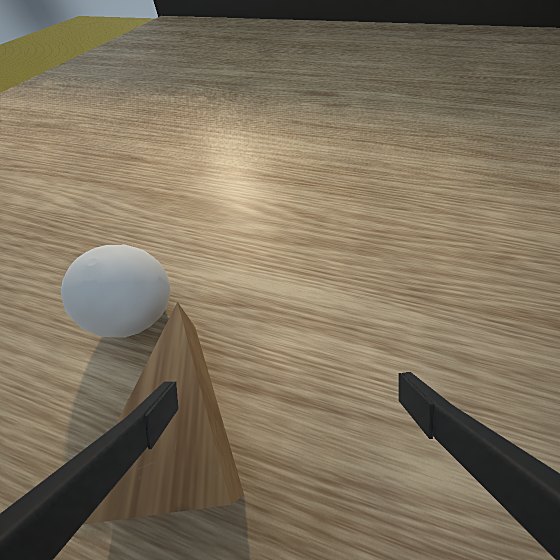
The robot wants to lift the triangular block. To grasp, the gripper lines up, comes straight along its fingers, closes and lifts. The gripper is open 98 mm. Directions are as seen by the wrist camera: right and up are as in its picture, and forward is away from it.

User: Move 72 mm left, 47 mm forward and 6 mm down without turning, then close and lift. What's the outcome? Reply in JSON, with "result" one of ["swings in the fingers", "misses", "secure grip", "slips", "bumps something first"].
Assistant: {"result": "secure grip"}

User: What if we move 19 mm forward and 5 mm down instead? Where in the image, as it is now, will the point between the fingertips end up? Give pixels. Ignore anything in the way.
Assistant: (286, 384)

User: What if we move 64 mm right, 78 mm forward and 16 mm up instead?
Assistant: (371, 325)

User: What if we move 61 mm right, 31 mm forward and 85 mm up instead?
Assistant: (394, 217)

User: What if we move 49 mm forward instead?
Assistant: (285, 358)

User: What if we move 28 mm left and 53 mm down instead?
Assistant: (224, 510)

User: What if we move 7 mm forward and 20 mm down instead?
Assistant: (287, 426)

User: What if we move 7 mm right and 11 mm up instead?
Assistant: (302, 366)

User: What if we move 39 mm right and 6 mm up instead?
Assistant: (374, 376)
